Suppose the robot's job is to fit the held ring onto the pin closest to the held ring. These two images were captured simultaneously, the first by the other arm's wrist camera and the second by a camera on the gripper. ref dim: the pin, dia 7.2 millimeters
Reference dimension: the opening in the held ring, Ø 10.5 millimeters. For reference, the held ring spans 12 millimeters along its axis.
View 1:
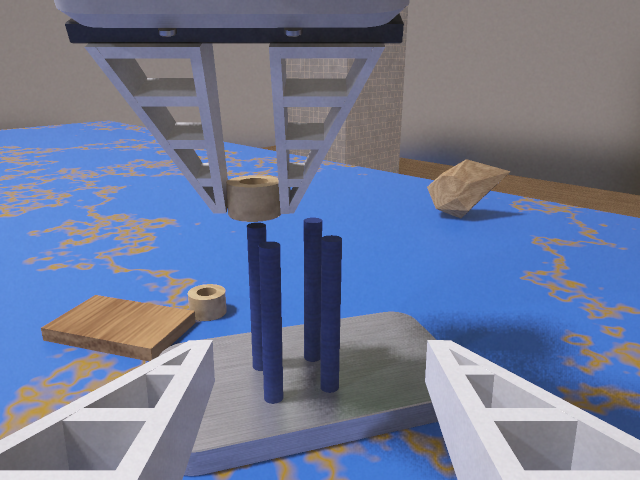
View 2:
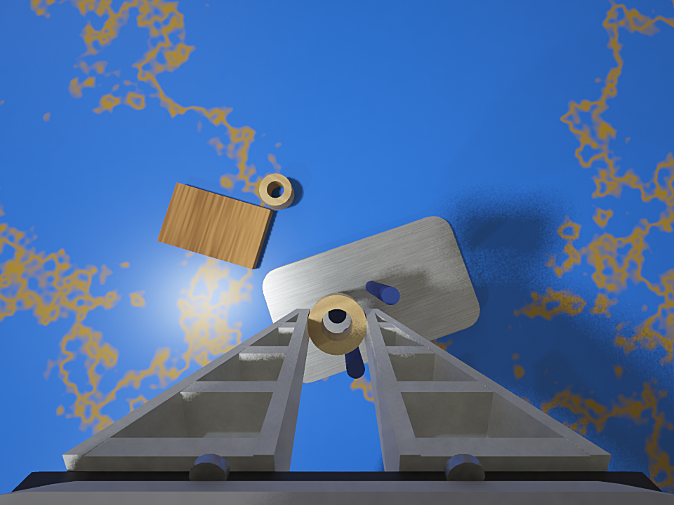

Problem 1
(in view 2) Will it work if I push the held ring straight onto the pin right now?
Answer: Yes. It's lined up and straight, so slide it straight on.
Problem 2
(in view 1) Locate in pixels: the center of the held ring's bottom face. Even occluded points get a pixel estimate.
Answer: [255, 214]
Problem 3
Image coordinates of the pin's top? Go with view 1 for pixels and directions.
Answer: [256, 225]
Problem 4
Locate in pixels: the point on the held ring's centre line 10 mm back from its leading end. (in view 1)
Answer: [254, 187]
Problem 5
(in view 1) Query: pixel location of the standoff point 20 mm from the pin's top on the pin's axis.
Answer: [254, 172]
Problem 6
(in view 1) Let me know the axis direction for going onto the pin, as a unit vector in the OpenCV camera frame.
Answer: [-0.01, 0.94, 0.34]
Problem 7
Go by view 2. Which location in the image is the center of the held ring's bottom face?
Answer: [336, 318]
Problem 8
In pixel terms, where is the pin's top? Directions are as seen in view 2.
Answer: [337, 314]
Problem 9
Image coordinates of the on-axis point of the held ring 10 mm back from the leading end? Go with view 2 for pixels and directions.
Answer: [336, 323]
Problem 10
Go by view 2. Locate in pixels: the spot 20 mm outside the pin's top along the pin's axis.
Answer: [337, 323]
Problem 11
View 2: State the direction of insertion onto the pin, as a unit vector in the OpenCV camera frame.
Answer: [-0.01, 0.06, 1.00]
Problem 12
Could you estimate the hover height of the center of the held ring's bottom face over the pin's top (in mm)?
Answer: 5
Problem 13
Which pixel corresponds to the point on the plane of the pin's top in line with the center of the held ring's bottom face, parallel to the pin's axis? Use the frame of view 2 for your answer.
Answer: [336, 316]
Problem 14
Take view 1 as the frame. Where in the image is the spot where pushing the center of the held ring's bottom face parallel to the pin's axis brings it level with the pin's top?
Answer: [255, 226]
